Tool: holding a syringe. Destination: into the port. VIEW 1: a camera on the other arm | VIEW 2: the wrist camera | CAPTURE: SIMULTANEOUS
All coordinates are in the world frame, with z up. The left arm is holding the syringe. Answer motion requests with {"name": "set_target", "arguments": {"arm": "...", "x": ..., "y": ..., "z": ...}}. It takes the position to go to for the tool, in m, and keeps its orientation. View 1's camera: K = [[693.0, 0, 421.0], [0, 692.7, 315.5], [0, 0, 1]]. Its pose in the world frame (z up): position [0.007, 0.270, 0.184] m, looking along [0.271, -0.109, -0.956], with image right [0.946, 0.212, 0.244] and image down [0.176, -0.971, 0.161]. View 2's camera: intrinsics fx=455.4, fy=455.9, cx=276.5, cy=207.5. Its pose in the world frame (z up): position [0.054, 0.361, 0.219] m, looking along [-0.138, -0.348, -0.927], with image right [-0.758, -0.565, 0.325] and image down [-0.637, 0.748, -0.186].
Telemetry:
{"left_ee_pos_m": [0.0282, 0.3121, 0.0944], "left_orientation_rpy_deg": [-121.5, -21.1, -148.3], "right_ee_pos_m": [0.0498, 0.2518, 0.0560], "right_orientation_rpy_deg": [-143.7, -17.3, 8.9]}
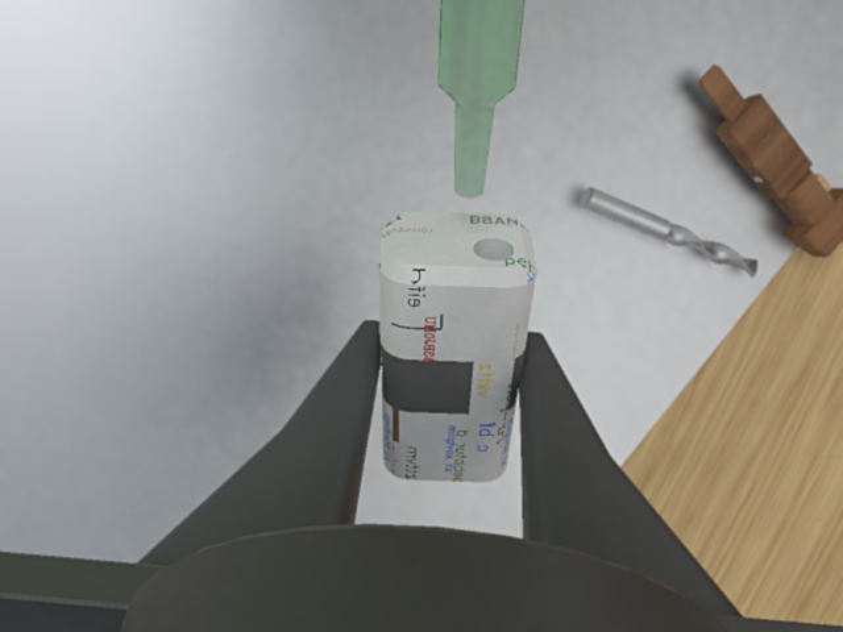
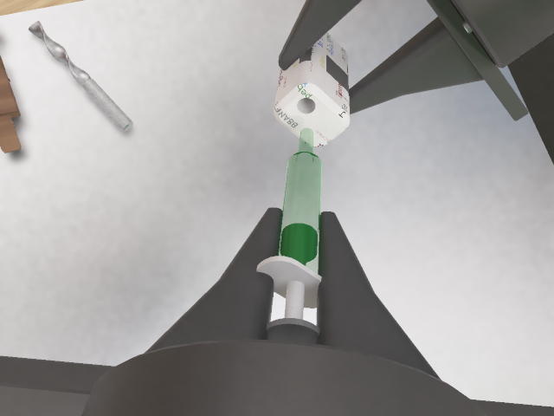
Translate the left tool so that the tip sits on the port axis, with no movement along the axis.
{"name": "set_target", "arguments": {"arm": "left", "x": 0.0320, "y": 0.3109, "z": 0.0986}}
